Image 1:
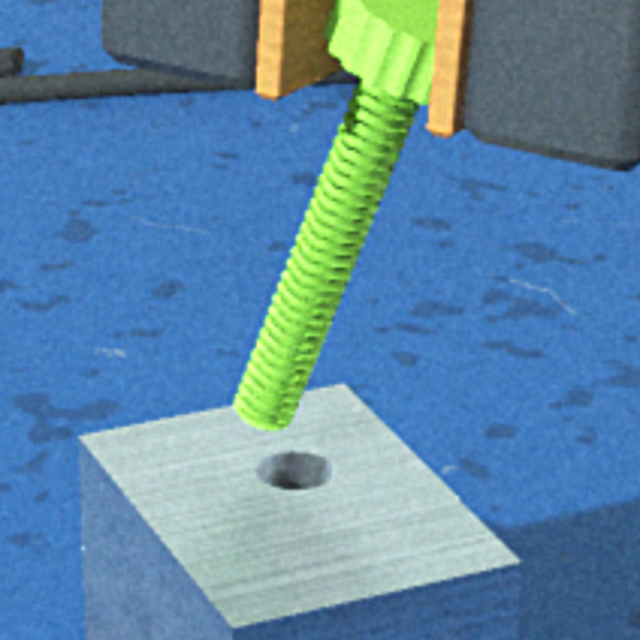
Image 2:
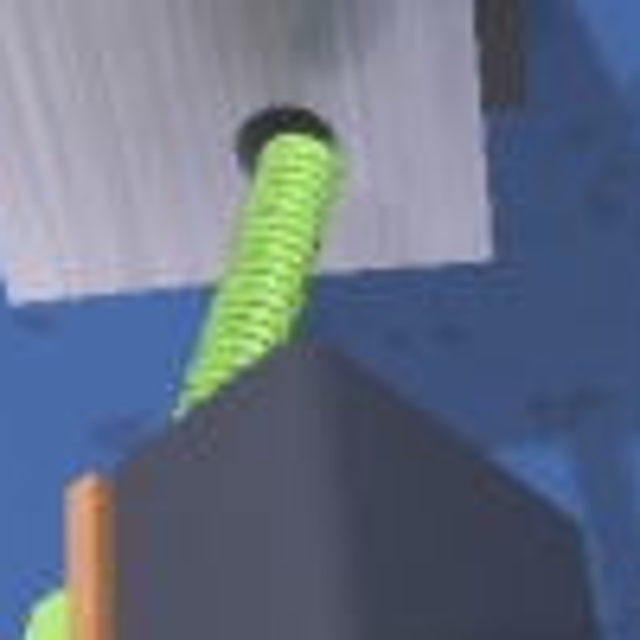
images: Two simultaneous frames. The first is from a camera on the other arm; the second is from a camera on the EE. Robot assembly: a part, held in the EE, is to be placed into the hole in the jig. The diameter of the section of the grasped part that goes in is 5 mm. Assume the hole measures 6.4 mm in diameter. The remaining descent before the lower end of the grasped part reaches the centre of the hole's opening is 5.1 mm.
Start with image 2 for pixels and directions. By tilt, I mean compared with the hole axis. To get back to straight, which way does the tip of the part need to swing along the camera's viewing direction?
Away from the camera
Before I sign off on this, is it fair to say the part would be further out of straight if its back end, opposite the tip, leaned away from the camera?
Yes
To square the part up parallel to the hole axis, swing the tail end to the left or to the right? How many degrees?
14° right
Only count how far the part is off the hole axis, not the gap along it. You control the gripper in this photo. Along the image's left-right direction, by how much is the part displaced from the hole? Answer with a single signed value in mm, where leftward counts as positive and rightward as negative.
-1 mm
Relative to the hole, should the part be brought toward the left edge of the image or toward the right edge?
It should be brought toward the left edge.
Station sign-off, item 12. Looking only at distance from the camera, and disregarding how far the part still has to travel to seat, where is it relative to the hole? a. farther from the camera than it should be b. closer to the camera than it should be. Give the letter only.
b
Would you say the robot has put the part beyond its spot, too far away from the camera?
No
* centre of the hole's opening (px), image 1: [295, 470]
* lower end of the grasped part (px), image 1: [262, 412]
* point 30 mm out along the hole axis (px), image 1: [301, 113]
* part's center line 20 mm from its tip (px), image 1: [343, 207]
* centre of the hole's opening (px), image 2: [286, 148]
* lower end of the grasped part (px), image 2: [303, 161]
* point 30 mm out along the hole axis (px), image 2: [285, 485]
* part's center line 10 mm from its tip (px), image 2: [261, 291]
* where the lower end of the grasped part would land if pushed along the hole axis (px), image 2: [302, 114]
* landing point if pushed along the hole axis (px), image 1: [261, 468]
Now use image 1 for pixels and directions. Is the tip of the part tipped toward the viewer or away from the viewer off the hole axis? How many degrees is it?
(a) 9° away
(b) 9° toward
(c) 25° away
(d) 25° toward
a
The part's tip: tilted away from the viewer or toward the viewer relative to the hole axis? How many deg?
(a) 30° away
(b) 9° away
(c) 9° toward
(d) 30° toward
b
